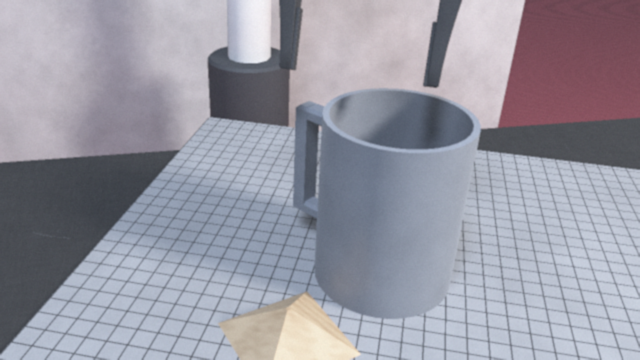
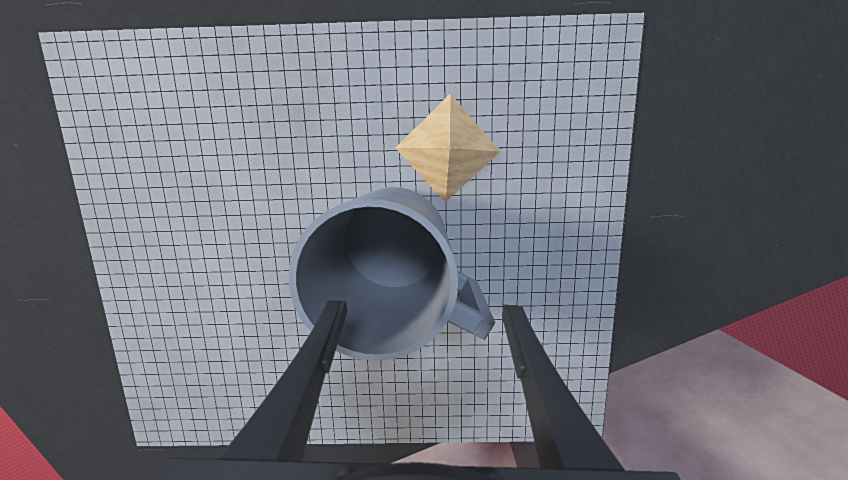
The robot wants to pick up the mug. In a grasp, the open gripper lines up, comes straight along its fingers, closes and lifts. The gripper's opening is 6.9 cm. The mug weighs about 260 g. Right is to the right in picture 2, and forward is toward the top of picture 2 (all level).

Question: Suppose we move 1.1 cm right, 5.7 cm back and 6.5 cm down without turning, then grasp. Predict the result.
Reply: The fingers miss it, and close on air.

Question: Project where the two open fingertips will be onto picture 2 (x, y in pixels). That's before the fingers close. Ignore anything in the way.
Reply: (390, 346) and (493, 349)

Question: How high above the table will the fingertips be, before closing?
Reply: 5.5 cm

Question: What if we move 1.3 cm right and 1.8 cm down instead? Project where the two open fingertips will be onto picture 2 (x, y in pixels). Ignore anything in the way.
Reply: (381, 291) and (521, 294)

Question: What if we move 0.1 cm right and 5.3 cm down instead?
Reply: (369, 270) and (484, 273)

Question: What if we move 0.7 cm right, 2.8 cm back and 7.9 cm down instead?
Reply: (385, 297) and (485, 300)

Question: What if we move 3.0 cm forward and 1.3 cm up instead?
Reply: (335, 246) and (513, 250)

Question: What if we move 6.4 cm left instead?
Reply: (204, 304) and (359, 308)

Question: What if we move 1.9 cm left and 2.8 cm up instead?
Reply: (277, 335) and (467, 340)

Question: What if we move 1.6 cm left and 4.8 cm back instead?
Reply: (319, 400) and (464, 404)

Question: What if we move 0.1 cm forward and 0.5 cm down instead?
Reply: (349, 300) and (500, 303)
